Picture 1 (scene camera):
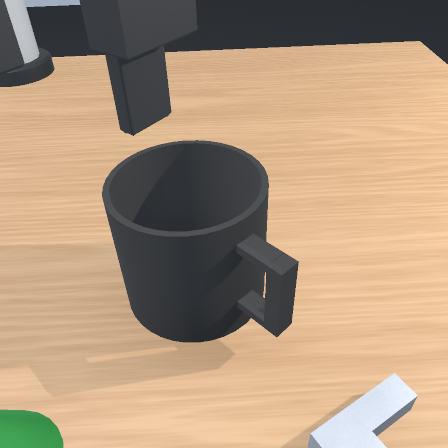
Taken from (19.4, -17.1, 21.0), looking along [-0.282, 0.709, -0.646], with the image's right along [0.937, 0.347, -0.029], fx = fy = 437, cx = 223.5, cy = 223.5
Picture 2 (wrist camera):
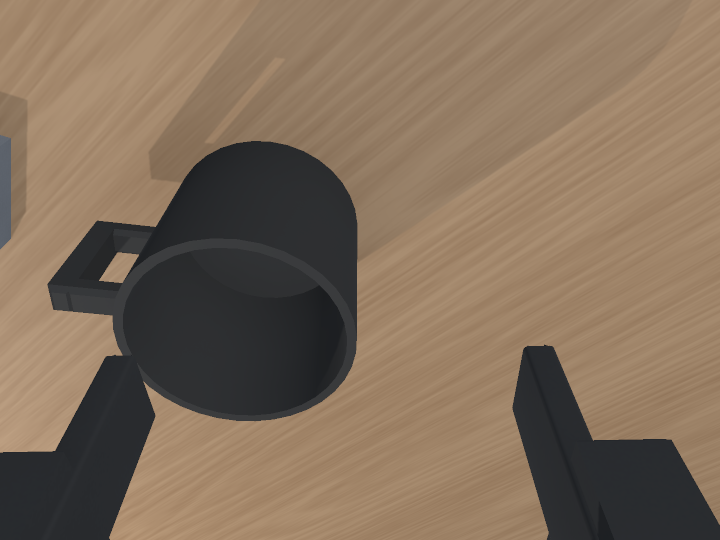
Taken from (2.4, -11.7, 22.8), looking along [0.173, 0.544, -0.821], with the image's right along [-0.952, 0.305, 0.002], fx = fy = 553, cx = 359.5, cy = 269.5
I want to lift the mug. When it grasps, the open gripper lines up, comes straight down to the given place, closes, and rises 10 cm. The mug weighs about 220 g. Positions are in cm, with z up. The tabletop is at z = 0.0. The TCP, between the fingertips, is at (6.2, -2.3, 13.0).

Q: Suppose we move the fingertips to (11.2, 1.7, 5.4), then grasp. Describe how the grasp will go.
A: It's held firmly, and lifts cleanly.
